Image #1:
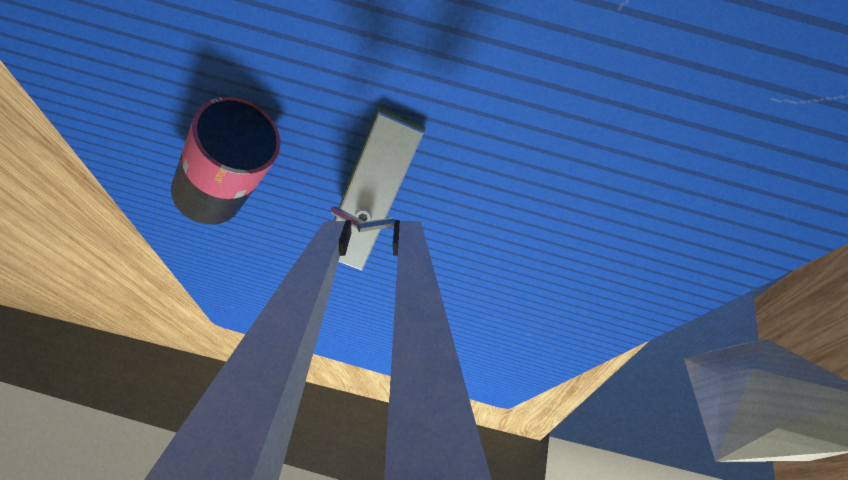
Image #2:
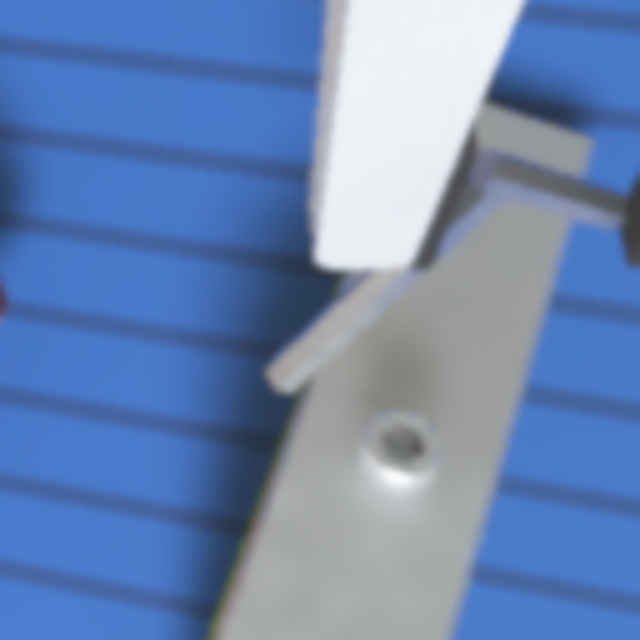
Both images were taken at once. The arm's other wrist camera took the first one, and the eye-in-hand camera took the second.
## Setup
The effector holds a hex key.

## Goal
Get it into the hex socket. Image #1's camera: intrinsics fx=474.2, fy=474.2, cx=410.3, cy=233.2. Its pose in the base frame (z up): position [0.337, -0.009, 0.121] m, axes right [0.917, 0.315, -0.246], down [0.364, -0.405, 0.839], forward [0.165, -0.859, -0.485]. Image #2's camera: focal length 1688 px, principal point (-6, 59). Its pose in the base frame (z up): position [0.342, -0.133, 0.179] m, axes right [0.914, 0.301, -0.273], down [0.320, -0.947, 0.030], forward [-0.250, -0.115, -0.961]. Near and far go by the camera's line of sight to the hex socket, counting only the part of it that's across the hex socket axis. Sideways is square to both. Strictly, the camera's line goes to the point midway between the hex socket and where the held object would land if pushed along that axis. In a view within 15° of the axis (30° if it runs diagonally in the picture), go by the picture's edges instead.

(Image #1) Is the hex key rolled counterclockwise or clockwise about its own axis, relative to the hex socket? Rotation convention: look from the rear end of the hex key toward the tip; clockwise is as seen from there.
Counterclockwise

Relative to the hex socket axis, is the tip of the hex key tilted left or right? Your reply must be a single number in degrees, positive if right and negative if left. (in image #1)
-22

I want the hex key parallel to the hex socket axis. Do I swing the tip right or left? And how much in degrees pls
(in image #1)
Right, 22°
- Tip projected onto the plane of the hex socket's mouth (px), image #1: (335, 206)
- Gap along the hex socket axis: 4 mm
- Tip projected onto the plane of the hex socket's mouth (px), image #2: (276, 393)

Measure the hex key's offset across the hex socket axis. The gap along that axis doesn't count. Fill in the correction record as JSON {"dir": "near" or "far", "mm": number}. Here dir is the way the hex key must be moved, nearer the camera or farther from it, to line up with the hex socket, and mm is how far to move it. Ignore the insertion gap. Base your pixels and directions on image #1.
{"dir": "far", "mm": 1}

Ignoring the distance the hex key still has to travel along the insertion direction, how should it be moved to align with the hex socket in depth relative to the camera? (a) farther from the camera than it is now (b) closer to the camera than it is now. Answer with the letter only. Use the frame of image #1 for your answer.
a
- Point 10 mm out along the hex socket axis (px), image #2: (424, 398)
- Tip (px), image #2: (280, 377)
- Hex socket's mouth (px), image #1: (362, 217)

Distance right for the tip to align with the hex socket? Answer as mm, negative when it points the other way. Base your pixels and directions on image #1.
11

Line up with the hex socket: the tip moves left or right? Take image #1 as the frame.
Right

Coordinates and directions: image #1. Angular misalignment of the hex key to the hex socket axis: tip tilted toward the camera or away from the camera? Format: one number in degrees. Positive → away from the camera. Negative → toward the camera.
19

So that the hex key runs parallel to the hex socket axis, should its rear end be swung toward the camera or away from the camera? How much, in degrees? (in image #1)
Away, 19°
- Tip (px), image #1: (333, 210)
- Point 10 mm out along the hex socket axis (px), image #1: (360, 228)
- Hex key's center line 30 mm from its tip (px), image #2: (500, 175)
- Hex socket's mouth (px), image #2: (403, 443)
